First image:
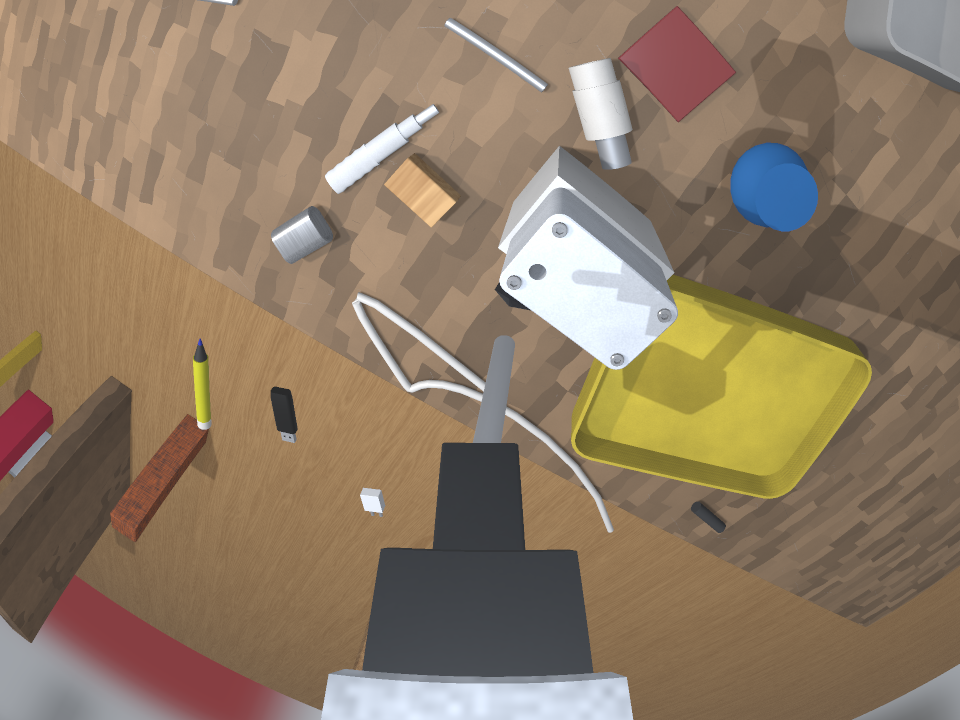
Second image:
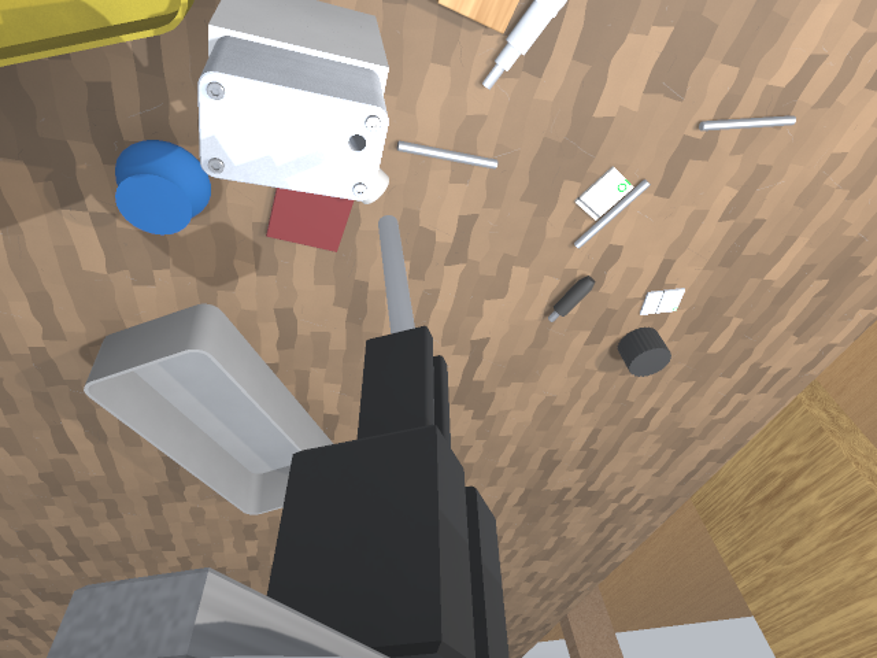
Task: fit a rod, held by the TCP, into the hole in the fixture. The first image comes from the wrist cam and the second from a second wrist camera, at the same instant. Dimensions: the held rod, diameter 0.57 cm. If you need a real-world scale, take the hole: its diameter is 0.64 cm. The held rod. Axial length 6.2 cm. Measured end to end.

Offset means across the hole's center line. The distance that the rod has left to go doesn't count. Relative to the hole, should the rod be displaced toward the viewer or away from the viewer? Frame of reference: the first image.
Away from the viewer
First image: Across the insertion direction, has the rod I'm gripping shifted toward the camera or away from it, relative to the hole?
It has shifted toward the camera.
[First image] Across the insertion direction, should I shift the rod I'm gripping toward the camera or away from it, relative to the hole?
I should shift it away from the camera.
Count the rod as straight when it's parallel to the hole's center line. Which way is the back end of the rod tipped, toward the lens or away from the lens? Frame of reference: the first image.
Toward the lens
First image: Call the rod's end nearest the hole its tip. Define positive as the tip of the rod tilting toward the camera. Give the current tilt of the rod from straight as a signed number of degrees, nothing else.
-2
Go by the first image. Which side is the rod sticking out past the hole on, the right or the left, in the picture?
left
